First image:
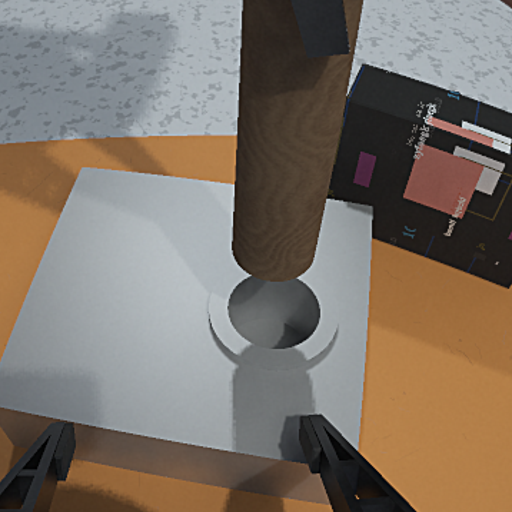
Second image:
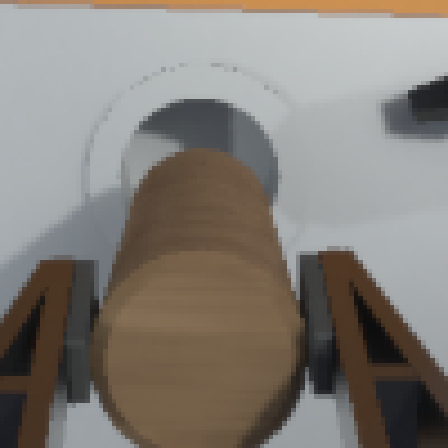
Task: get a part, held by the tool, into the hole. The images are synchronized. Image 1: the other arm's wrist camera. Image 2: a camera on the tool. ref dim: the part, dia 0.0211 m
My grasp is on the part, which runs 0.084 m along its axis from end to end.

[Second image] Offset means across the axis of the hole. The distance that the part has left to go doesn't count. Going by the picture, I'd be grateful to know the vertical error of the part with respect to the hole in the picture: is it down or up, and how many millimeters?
Down, 2.5 mm
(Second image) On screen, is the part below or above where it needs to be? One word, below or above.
below
